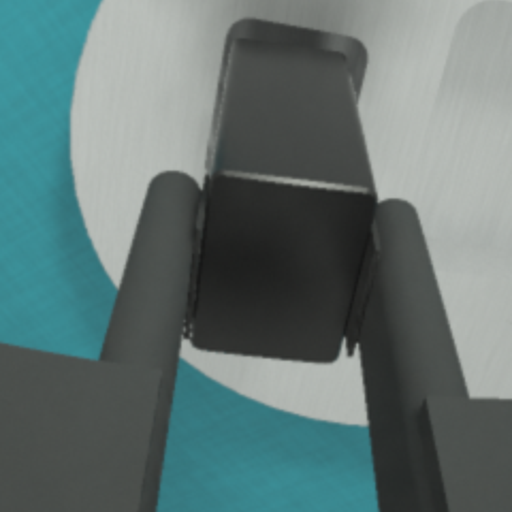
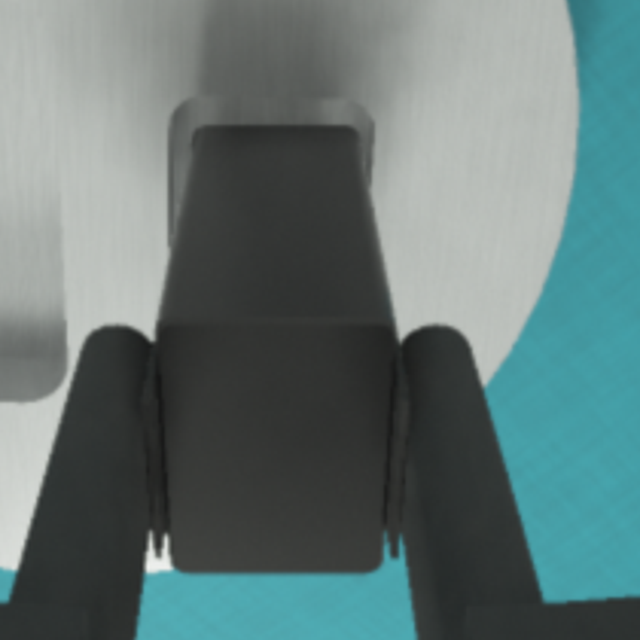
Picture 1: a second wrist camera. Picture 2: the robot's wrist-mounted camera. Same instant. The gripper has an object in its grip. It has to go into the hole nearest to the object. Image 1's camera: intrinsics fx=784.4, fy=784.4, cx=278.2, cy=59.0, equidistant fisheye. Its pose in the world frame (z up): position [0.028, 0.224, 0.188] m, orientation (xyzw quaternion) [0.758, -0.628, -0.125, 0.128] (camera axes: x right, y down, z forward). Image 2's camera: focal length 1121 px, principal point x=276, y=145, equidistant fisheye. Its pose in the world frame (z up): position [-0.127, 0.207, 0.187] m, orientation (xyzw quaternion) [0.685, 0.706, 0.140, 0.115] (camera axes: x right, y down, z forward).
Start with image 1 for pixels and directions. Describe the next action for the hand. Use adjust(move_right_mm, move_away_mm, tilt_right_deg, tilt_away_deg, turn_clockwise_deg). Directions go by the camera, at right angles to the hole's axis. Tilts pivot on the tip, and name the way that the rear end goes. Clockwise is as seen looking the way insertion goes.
adjust(1.2, 0.1, -2, 0, 2)
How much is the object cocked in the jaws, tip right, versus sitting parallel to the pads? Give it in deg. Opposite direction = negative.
0.0
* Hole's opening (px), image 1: x=283, y=113
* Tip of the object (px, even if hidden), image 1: x=278, y=118
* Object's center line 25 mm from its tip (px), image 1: x=278, y=169
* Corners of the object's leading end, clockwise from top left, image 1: x=234, y=38, x=345, y=54, x=319, y=191, x=216, y=178
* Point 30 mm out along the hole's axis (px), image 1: x=280, y=174
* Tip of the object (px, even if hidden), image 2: x=276, y=231
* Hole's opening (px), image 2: x=268, y=223
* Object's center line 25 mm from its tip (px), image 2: x=276, y=304
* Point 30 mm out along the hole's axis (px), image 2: x=273, y=311
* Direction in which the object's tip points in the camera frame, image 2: [0.00, -0.35, 0.94]
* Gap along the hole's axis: 0.31 cm
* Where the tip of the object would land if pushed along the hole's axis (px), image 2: x=275, y=223
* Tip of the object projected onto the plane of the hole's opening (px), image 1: x=279, y=113
